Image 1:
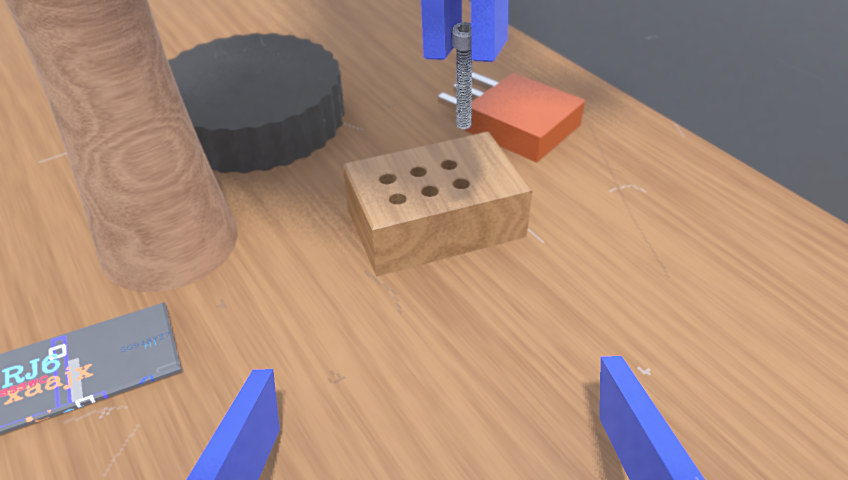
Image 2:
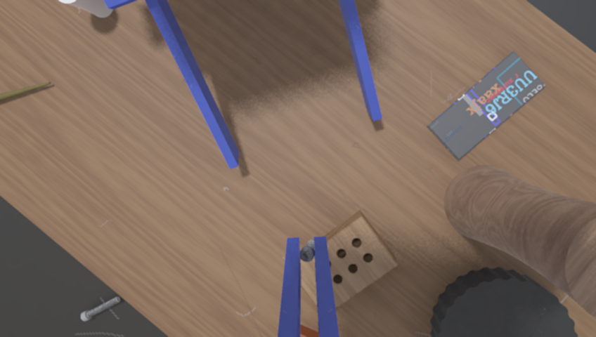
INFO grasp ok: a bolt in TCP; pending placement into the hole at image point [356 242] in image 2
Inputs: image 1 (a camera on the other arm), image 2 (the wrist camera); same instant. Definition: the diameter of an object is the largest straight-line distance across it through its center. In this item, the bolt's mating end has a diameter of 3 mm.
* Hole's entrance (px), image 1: (397, 198)
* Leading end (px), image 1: (463, 124)
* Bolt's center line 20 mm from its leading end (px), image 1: (464, 34)
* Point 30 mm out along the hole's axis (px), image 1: (392, 87)
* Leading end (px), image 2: (311, 243)
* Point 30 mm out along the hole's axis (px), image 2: (359, 264)
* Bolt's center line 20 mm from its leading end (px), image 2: (307, 254)
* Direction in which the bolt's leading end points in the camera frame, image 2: [0.11, 0.03, 0.99]
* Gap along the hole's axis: 28.4 mm
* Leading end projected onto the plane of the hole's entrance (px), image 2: (316, 226)
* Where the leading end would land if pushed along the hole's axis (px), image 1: (460, 230)

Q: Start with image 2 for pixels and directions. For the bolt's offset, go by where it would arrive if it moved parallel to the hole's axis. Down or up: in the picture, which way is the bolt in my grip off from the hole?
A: up

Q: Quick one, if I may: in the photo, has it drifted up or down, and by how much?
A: Up, 6.6 mm

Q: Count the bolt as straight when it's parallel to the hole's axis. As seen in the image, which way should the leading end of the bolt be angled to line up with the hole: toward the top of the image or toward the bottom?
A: top

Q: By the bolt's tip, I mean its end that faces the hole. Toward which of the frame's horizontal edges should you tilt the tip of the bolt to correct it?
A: Toward the top edge

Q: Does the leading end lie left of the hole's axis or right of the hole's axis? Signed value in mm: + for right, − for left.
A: -17.3

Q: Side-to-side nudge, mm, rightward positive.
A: 17.3 mm

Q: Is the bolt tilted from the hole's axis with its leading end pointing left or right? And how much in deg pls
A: 0°
